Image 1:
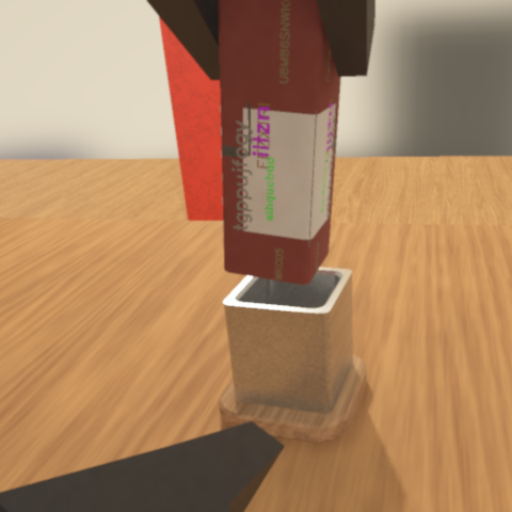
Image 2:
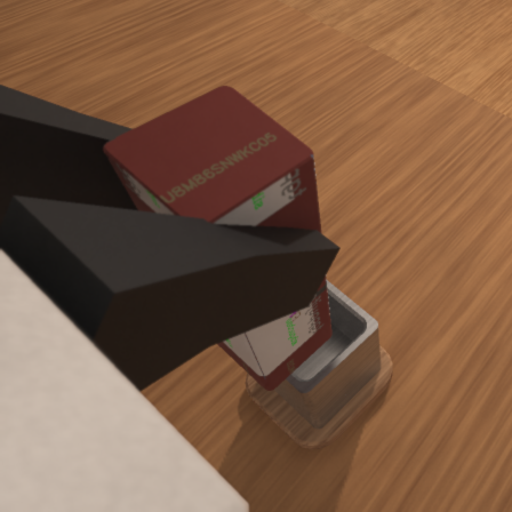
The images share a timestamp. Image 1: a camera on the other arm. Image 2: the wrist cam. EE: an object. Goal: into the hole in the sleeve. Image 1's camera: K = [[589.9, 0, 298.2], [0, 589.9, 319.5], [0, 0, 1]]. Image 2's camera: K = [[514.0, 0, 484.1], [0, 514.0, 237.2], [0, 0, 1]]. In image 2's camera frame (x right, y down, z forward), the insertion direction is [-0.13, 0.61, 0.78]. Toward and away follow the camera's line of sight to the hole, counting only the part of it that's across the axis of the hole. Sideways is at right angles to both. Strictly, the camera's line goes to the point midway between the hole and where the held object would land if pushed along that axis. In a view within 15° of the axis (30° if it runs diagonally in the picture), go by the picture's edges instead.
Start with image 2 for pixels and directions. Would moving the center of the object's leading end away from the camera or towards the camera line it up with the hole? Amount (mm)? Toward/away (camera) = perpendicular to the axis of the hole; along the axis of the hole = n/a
6 mm away

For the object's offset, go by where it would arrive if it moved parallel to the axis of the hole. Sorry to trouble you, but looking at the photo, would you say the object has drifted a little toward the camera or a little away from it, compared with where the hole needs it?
toward

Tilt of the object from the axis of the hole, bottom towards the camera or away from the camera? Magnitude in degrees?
5 degrees away

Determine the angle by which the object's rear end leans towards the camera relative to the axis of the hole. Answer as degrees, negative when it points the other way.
5

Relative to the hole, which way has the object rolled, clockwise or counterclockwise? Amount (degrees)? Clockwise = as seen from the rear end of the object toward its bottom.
1 degree counterclockwise

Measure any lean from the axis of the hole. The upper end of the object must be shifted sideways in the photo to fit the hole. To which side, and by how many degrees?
Left, 2°

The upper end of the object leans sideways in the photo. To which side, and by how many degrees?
Right, 2°
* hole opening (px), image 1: (290, 285)
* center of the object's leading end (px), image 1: (278, 262)
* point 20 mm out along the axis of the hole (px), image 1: (286, 224)
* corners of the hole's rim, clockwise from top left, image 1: (265, 267), (342, 272), (320, 308), (234, 300)
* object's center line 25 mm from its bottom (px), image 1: (280, 175)
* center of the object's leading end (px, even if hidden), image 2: (275, 336)
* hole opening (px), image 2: (310, 328)
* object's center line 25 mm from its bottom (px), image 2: (262, 299)
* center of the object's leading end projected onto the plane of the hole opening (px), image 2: (282, 355)
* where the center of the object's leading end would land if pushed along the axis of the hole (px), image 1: (281, 302)

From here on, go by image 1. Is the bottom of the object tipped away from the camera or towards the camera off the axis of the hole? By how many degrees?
2 degrees away
